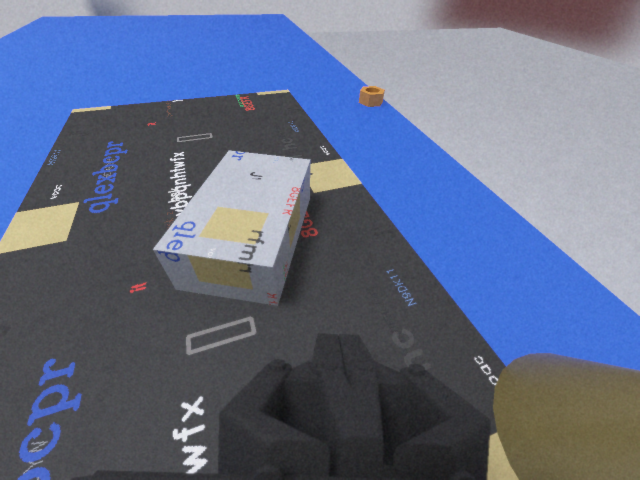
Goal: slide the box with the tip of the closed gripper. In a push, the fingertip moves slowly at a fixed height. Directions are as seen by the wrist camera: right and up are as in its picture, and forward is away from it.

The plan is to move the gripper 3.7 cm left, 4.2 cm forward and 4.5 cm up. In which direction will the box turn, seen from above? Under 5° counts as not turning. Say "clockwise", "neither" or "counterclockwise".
clockwise
